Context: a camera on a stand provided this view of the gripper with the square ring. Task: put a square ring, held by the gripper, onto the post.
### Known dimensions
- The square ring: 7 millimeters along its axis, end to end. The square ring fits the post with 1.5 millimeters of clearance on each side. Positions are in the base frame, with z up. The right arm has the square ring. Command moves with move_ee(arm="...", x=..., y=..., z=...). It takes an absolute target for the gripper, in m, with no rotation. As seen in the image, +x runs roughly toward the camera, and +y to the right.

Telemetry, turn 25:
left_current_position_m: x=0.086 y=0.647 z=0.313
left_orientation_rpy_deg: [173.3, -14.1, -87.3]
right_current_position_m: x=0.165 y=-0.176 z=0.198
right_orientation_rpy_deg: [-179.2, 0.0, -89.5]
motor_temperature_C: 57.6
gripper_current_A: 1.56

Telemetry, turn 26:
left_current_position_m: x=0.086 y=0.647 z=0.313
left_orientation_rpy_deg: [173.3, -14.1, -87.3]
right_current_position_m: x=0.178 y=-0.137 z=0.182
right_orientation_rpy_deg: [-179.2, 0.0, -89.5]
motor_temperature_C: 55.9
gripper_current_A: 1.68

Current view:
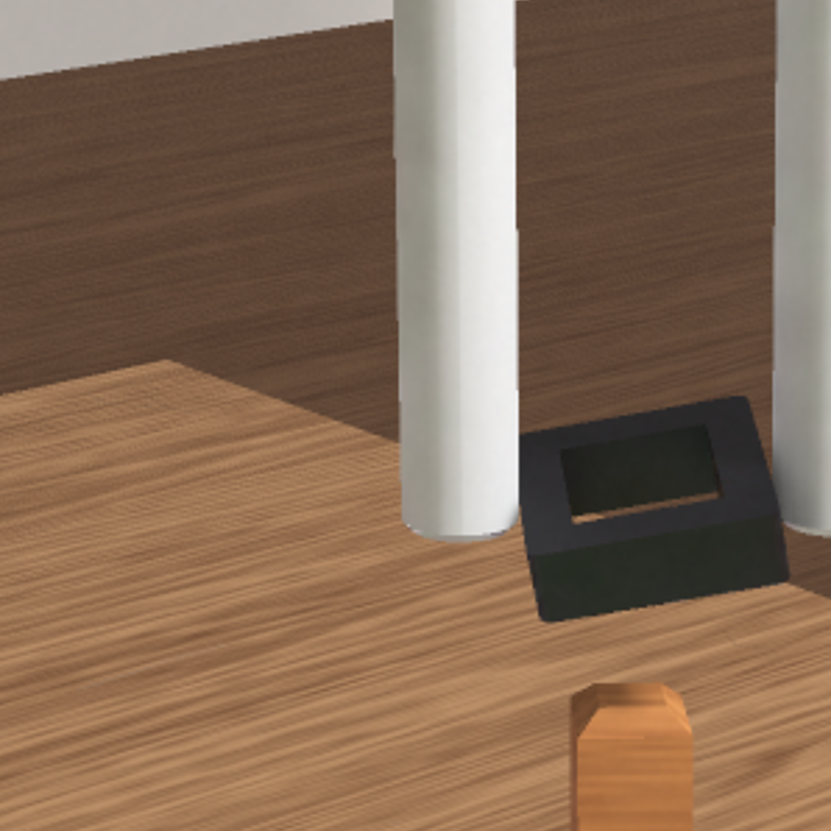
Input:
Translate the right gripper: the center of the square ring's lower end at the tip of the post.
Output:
move_ee(arm="right", x=0.181, y=-0.139, z=0.169)
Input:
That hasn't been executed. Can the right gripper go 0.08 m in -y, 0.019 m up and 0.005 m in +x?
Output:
move_ee(arm="right", x=0.183, y=-0.217, z=0.201)
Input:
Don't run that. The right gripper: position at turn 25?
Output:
x=0.165 y=-0.176 z=0.198
